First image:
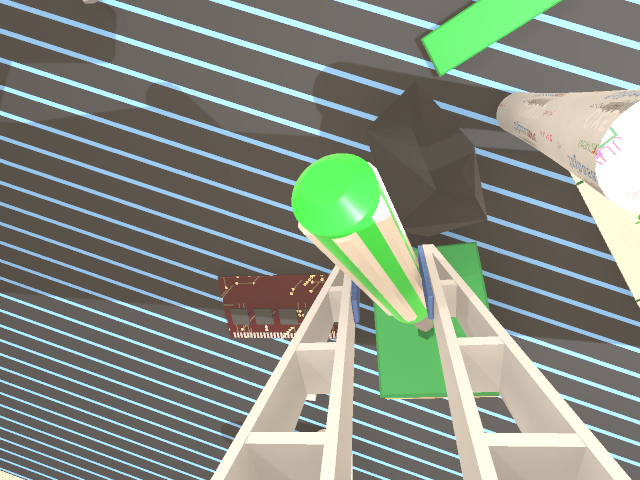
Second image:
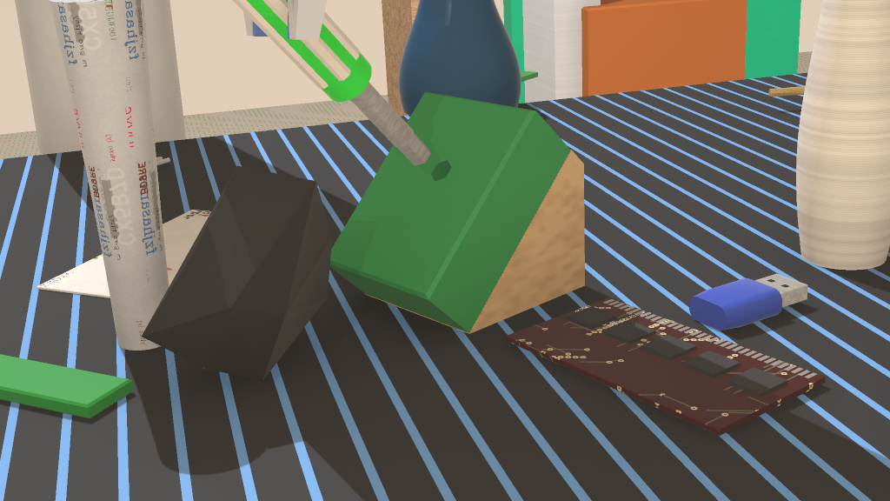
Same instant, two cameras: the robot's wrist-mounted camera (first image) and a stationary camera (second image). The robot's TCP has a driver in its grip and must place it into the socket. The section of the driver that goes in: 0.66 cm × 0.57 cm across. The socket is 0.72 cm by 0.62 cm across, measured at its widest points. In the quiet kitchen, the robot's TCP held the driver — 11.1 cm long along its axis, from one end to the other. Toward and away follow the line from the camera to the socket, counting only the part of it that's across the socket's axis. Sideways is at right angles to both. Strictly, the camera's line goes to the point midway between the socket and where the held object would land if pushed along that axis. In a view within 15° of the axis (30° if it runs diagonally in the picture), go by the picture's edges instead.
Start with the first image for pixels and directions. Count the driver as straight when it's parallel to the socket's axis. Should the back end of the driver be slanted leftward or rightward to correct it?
It should be slanted rightward.
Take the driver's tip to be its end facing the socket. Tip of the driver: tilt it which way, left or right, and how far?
6° to the left
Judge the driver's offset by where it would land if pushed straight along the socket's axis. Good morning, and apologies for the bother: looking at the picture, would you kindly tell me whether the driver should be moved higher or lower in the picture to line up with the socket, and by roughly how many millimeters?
Lower, by 1 mm
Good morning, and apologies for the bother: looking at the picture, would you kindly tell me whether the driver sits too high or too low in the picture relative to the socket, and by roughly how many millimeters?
Too high, by 1 mm
